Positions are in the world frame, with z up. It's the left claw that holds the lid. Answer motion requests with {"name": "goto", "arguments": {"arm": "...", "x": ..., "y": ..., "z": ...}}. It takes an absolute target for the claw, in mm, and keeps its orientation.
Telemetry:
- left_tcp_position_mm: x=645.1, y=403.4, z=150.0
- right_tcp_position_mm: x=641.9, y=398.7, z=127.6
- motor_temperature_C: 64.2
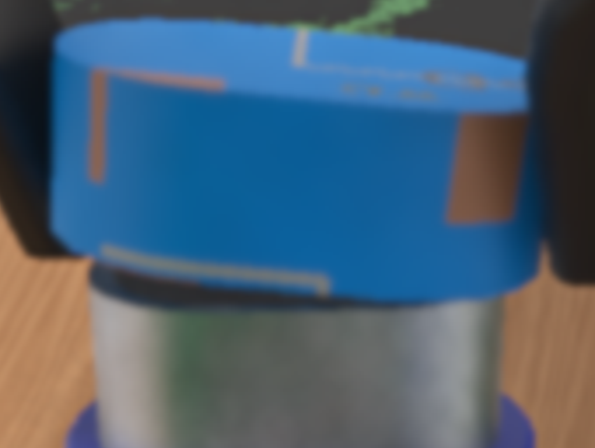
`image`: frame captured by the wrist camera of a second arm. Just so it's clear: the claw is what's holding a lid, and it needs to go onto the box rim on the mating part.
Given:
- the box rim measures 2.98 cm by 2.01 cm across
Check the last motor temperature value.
64.2 C
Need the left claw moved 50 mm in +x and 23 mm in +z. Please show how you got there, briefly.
Now at x=645.1, y=403.4, z=150.0
Move by x=50.0, y=0.0, z=23.0
x: 645.1 + 50.0 = 695.1
y: 403.4 + 0.0 = 403.4
z: 150.0 + 23.0 = 173.0
So: {"name": "goto", "arguments": {"arm": "left", "x": 695.1, "y": 403.4, "z": 173.0}}
